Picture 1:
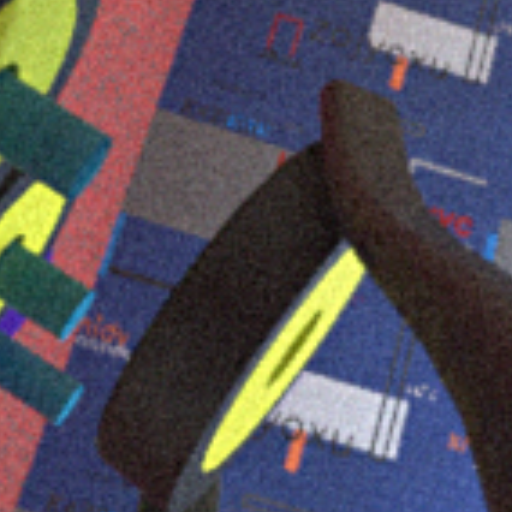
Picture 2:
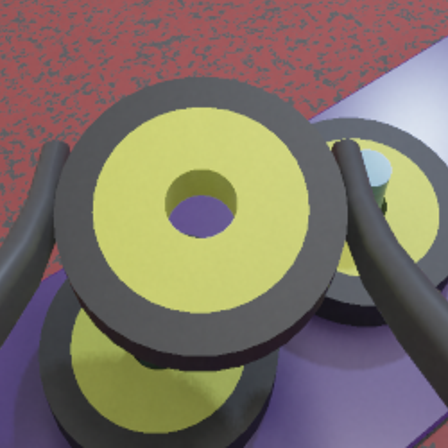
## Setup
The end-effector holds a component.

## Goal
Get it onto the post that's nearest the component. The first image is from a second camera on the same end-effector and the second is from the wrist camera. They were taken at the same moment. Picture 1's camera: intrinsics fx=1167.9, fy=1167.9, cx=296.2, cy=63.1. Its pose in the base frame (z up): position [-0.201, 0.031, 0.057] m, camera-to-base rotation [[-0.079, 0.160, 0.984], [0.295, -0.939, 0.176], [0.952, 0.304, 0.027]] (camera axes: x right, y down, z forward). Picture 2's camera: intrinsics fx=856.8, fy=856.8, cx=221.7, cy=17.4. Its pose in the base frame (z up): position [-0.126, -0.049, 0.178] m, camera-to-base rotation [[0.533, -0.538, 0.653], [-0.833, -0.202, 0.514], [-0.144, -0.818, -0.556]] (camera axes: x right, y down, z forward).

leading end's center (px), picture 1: (222, 293)
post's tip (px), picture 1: (90, 169)
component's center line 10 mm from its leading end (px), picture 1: (284, 340)
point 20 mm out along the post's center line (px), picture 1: (226, 255)
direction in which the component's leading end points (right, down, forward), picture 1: [-0.80, -0.55, 0.25]
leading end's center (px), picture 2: (201, 227)
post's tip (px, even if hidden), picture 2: (156, 308)
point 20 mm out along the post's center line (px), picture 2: (152, 259)
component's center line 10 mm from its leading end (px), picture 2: (201, 206)
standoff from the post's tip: 21.3 mm
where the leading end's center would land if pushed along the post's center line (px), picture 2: (201, 281)
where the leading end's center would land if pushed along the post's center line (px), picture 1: (85, 205)
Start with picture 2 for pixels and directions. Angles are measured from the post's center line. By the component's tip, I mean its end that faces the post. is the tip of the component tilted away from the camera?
yes
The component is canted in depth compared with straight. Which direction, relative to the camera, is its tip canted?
Away from the camera
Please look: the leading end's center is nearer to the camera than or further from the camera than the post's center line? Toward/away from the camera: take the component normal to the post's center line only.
further
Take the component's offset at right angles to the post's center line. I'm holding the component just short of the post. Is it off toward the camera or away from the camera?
It's off away from the camera.
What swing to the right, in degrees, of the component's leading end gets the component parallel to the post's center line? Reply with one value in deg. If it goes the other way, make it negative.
-1
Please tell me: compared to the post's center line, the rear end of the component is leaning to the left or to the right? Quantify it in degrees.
left, 1 degree
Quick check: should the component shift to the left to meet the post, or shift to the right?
It should shift to the left.
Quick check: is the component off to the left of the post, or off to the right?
It's off to the right.
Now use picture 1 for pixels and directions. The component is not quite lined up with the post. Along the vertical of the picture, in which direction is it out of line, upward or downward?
Downward
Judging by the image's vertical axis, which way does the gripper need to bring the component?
Up
